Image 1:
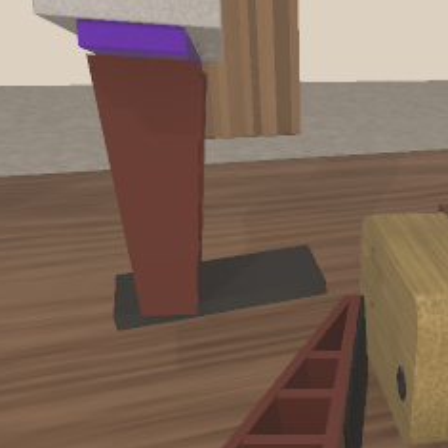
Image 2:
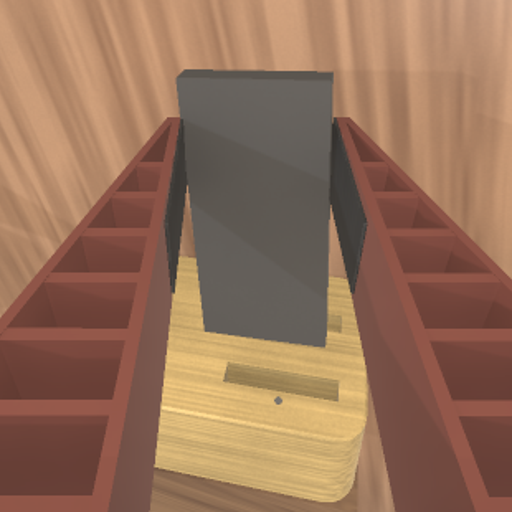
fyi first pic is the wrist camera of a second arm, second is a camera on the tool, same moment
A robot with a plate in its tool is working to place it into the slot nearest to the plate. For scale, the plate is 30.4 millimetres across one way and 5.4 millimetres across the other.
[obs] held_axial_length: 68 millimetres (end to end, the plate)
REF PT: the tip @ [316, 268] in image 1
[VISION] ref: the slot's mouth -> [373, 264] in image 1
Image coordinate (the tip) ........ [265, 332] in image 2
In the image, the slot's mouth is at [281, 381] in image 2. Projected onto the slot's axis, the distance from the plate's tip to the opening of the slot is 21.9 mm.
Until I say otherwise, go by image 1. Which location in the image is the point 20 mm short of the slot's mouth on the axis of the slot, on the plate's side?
[320, 267]
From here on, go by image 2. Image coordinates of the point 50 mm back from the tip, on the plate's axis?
[257, 156]
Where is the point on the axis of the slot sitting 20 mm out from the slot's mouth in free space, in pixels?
[283, 333]
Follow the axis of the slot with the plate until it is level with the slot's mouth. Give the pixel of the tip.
[263, 384]
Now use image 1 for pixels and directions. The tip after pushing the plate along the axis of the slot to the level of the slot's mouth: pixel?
[376, 265]
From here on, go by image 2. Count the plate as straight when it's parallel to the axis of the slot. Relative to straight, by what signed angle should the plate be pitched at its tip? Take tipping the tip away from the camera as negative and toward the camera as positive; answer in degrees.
-6.0°
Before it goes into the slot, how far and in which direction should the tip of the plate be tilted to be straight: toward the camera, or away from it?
6.0° away from the camera
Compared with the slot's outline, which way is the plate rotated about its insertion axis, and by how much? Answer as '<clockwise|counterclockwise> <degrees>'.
clockwise 1.6
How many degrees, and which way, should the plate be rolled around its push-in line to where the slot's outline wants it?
1.6° counterclockwise.
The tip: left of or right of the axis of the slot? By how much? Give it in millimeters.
left, 4.7 mm
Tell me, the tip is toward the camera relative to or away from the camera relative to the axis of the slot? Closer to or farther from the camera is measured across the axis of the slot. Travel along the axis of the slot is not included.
toward
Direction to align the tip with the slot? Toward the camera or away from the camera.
away
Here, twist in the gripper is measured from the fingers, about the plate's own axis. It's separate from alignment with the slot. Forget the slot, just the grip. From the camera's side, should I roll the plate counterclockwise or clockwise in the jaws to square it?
counterclockwise
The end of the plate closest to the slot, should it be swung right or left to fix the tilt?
It should be swung left.
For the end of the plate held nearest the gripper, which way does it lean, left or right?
left
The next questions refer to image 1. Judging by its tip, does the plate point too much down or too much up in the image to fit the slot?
up
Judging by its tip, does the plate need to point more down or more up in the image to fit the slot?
down
